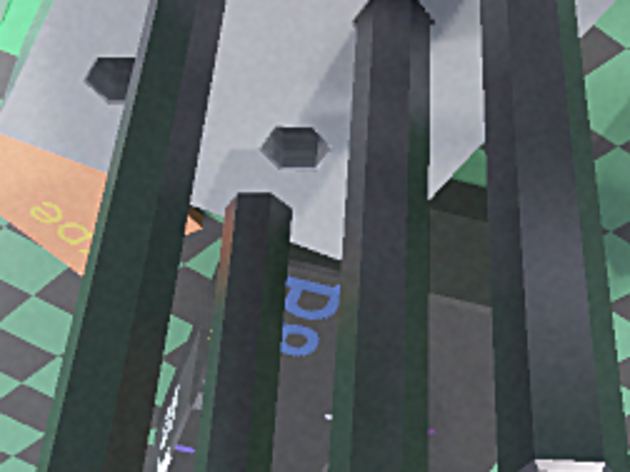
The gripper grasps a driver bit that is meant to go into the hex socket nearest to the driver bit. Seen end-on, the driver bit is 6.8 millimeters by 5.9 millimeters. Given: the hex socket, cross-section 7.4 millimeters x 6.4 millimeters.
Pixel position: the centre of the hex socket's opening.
(296, 149)
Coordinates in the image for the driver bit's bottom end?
(259, 204)
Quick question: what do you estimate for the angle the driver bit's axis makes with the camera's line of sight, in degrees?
60°
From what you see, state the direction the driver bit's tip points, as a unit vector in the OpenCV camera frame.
[0.11, -0.78, 0.61]
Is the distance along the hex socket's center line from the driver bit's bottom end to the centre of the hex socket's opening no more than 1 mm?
no
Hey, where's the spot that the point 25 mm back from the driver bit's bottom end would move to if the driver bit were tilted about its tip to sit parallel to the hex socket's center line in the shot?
(230, 435)
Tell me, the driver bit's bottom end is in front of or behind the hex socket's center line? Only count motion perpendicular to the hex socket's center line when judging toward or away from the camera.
in front
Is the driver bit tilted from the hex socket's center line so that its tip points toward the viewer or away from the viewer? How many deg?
toward, 9°
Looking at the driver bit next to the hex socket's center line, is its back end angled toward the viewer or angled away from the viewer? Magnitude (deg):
away, 9°
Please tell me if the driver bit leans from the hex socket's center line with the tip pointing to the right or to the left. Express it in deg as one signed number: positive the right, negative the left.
-1
